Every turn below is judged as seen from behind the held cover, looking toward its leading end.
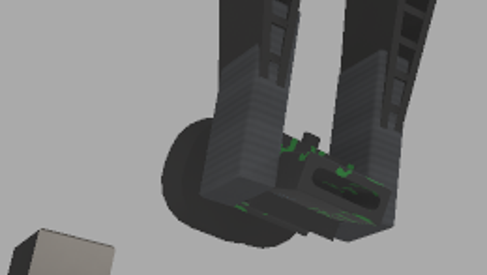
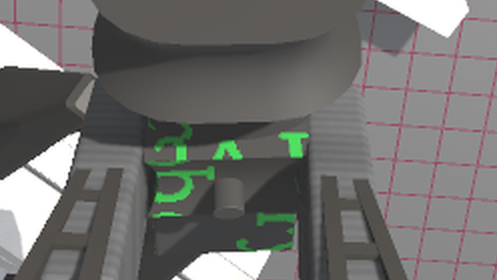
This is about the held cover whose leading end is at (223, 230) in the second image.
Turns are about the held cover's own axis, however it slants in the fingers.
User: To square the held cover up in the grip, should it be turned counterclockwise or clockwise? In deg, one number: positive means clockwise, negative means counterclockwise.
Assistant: 5
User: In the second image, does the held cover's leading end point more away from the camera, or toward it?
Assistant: Away
